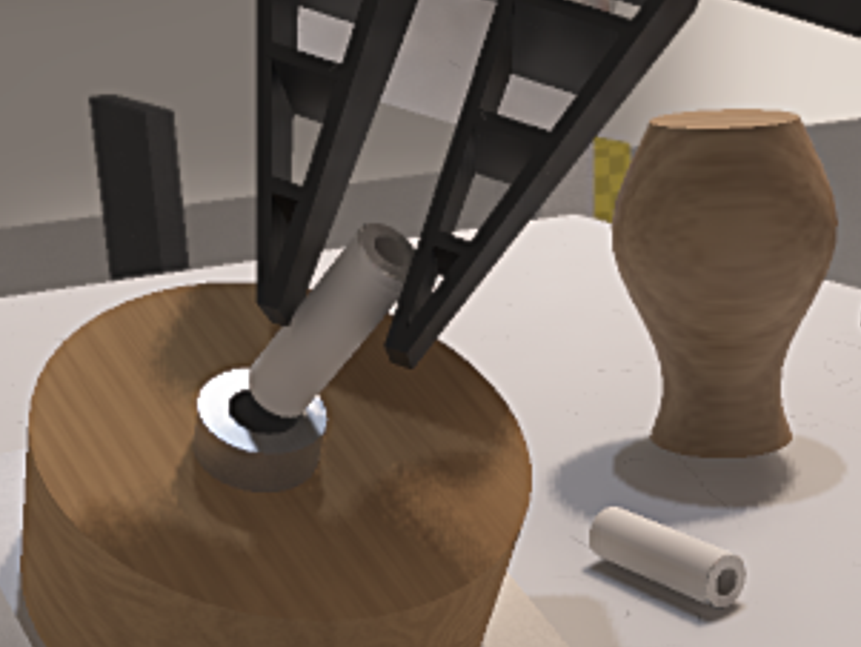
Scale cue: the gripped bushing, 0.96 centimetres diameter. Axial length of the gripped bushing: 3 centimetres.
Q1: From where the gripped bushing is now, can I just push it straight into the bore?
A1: Not yet. Tilt the gripped bushing's back end 21° to the left and 6° further from the camera, pivoting on its tip. Shift the gripped bushing 1 mm to the left and 2 mm nearer to the camera. Then slide it straight in.
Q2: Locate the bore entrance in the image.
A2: (263, 410)
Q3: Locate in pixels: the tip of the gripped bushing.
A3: (277, 389)
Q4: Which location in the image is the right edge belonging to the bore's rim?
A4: (299, 416)
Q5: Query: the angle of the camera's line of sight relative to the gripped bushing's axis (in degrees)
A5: 49
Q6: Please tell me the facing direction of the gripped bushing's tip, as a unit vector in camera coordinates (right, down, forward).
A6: [-0.53, 0.56, 0.64]
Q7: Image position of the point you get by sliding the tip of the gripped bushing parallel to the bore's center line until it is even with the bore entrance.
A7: (274, 404)
